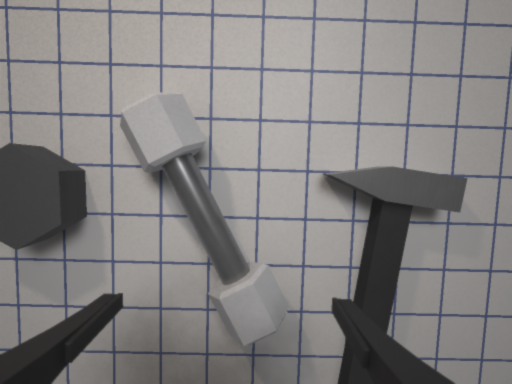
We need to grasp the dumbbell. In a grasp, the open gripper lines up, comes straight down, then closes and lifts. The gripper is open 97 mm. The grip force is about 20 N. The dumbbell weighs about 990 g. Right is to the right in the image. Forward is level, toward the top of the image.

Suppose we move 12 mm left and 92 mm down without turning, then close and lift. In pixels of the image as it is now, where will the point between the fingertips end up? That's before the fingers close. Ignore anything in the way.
[223, 247]

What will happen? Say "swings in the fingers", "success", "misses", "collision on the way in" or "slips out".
swings in the fingers

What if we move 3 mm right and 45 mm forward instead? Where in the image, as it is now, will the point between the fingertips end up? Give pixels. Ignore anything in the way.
[233, 206]

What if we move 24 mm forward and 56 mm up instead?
[209, 312]

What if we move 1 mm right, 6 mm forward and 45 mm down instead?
[235, 259]

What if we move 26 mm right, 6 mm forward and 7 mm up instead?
[284, 296]

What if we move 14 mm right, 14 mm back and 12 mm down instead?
[257, 316]

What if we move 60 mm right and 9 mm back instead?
[354, 319]

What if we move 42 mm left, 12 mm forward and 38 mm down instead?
[162, 253]
